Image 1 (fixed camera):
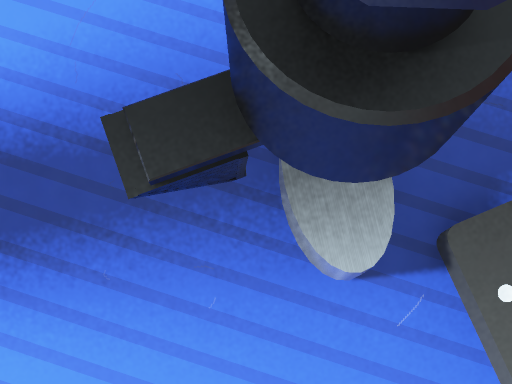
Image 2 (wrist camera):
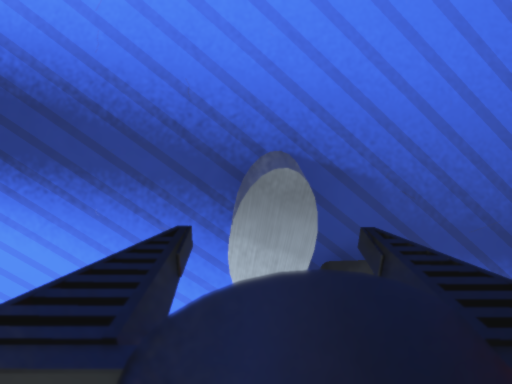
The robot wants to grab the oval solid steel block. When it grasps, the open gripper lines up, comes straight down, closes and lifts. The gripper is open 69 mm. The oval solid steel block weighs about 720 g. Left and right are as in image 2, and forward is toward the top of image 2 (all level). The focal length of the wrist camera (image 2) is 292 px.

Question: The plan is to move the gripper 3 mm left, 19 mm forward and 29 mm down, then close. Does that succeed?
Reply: No.

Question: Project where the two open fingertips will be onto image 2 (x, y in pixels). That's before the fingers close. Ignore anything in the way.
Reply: (194, 171) and (336, 173)

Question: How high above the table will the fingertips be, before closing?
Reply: 24 mm

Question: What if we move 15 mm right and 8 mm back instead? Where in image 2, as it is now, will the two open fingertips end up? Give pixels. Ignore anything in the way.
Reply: (228, 251) and (390, 252)
